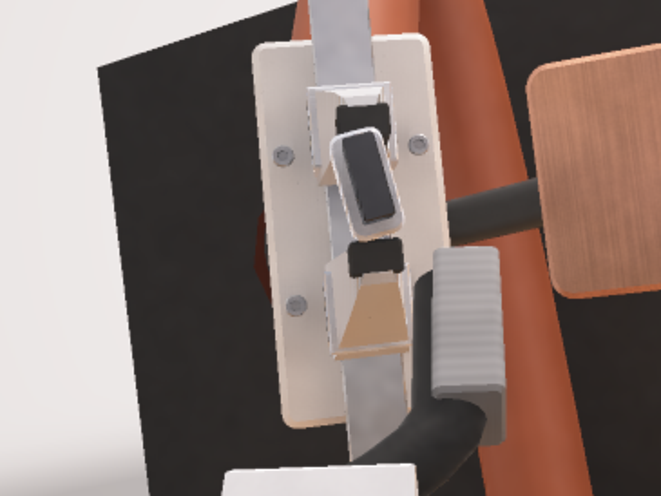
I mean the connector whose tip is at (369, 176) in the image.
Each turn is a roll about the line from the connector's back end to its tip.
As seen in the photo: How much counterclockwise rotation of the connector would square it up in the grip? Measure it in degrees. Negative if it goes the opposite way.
-10
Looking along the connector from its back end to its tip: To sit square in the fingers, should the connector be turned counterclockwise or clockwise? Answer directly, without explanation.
counterclockwise
